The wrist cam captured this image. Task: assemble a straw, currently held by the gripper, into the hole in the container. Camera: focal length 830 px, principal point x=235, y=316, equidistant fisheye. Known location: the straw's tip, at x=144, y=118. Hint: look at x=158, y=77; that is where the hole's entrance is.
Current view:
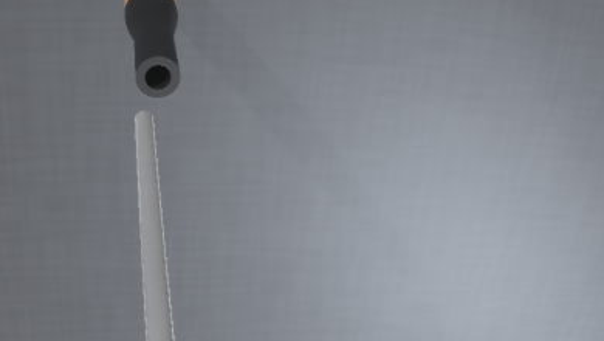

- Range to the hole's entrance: 22.8 cm

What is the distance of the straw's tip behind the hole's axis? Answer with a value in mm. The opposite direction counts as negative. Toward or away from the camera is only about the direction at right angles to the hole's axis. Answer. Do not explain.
+9.0

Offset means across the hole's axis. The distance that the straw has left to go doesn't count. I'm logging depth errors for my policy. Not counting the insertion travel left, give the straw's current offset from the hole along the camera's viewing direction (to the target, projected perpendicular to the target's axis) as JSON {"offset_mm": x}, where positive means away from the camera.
{"offset_mm": 9.0}
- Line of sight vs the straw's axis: 24.5 degrees
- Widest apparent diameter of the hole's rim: 27 px
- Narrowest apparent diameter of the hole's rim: 24 px
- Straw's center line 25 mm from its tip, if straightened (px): x=146, y=161
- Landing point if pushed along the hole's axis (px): x=143, y=108
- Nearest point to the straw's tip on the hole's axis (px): x=159, y=86
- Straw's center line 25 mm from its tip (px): x=146, y=161

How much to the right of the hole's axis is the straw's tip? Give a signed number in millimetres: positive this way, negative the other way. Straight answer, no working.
-4.7

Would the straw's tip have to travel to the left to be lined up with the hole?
No
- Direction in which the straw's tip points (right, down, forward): [-0.12, -0.62, 0.78]
